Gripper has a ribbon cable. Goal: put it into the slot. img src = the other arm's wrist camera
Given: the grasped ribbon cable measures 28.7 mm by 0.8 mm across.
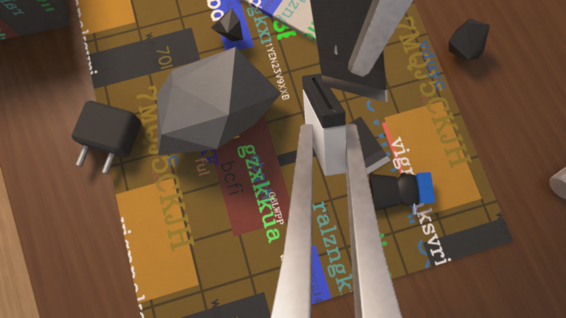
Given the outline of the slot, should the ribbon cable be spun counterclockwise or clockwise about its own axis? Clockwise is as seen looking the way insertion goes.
clockwise
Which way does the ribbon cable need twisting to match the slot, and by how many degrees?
Clockwise, 30°
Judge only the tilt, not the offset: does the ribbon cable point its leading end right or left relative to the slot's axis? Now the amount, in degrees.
right, 6°
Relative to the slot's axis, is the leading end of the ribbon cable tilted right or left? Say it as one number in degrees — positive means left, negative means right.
-6
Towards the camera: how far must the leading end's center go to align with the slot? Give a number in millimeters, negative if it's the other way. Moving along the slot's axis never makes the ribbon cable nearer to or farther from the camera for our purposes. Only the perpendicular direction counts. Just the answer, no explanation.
-5
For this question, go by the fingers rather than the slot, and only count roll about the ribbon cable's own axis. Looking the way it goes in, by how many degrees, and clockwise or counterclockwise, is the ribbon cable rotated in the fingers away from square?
It's rotated 30° counterclockwise away from square.
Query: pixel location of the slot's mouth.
(321, 91)
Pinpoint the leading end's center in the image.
(353, 92)
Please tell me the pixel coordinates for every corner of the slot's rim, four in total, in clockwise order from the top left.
(311, 77), (314, 76), (333, 108), (329, 108)
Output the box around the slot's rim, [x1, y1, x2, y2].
[311, 76, 333, 108]
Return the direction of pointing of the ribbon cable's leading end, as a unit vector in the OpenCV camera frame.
[0.20, 0.83, 0.51]
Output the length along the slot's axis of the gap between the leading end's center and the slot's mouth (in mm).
1 mm
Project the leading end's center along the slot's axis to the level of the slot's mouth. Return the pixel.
(353, 96)
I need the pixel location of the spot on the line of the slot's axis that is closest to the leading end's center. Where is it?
(321, 88)
